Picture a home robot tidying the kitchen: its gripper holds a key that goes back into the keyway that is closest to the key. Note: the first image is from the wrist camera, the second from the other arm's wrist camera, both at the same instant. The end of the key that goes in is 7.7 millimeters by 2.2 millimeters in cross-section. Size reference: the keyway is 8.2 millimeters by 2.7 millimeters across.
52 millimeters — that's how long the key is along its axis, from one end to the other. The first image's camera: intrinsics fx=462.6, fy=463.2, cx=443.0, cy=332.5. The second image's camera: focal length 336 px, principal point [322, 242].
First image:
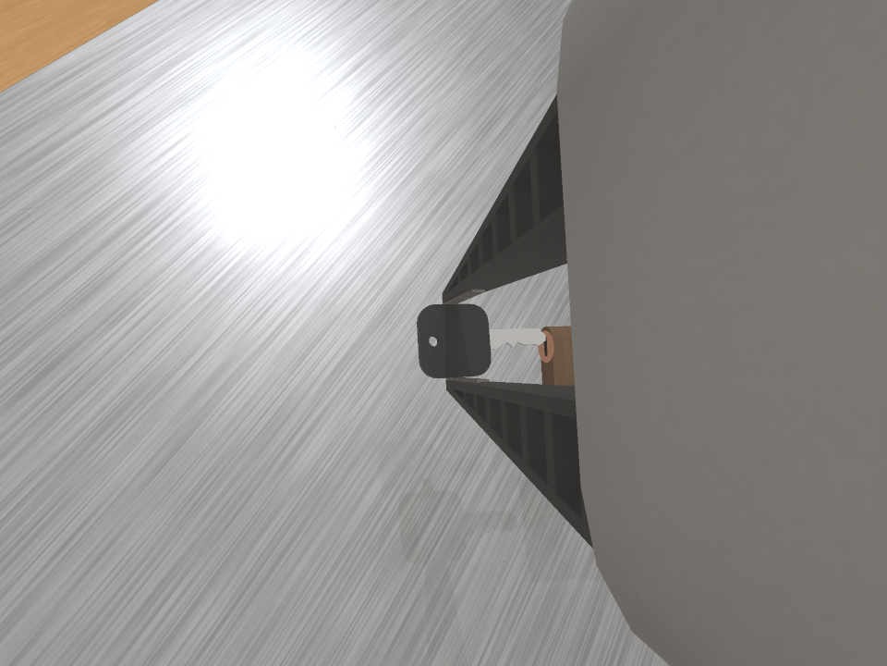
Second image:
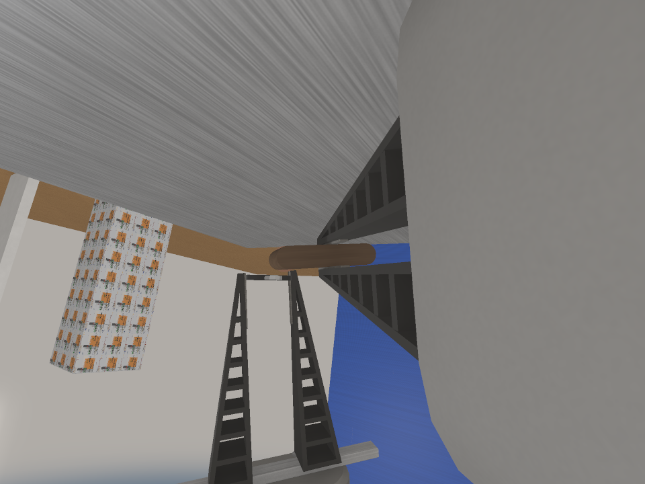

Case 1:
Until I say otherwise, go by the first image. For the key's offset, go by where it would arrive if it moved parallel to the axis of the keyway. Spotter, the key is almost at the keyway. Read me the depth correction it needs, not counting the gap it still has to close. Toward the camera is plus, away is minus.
-10 mm

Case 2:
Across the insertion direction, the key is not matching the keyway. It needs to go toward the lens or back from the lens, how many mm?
Back from the lens, 10 mm.

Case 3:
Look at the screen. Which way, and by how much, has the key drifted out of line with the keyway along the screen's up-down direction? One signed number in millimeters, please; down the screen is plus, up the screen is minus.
-4 mm

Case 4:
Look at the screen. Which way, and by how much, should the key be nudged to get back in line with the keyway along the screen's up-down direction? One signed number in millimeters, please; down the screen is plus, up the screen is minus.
+4 mm

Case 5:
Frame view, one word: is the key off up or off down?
up
